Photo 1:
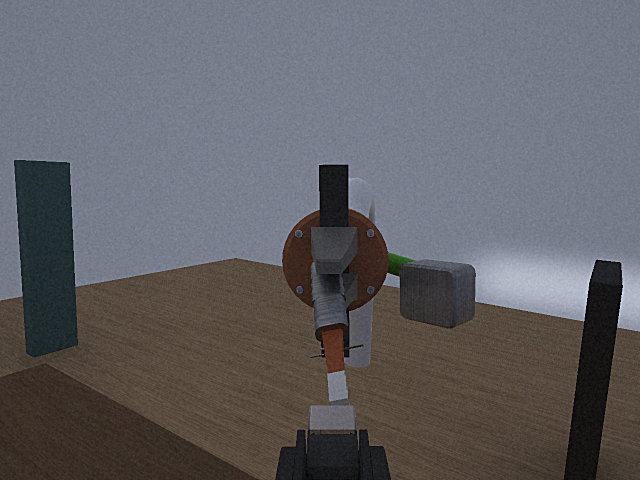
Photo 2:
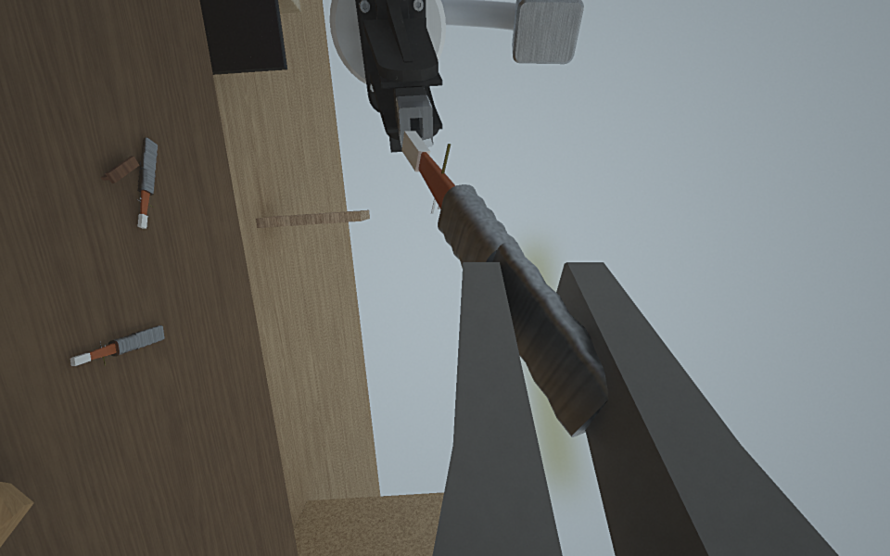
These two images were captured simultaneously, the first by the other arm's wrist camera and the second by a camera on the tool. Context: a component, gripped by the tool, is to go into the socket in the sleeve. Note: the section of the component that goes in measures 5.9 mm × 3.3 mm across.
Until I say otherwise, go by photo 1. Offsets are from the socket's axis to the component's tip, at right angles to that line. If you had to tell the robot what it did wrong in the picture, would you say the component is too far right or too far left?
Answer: I'd say it's too far right.
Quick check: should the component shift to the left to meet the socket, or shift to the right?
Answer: It should shift to the left.
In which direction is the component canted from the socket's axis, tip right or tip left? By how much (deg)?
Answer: 3 deg right
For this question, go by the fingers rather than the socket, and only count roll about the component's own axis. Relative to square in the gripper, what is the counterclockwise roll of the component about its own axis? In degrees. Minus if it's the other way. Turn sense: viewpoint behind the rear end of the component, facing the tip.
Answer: -13
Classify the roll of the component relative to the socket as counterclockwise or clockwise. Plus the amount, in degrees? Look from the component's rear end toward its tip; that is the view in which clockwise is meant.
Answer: 12 deg clockwise
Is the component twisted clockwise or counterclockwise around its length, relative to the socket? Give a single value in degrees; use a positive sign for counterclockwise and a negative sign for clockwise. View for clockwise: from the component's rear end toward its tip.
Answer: -12
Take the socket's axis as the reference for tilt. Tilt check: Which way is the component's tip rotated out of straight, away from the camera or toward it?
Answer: The tip is rotated 13° away from the camera.
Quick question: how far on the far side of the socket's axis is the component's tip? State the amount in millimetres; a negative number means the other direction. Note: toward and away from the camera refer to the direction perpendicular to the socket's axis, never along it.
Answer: 3.9
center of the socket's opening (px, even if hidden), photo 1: (332, 421)
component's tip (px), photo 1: (339, 403)
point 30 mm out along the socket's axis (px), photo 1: (331, 363)
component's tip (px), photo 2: (408, 140)
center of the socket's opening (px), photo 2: (416, 128)
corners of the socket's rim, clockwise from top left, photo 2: (409, 118), (422, 117), (423, 137), (411, 138)
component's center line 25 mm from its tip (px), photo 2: (442, 189)
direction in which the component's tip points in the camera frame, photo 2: [-0.38, -0.69, 0.61]
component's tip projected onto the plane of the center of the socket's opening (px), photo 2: (403, 121)
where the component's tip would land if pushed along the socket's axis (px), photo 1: (340, 432)
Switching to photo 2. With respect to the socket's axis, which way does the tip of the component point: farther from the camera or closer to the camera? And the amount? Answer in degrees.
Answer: 6 deg closer
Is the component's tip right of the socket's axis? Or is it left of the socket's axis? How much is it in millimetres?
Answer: 3.3 mm left
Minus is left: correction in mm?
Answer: 3.3 mm
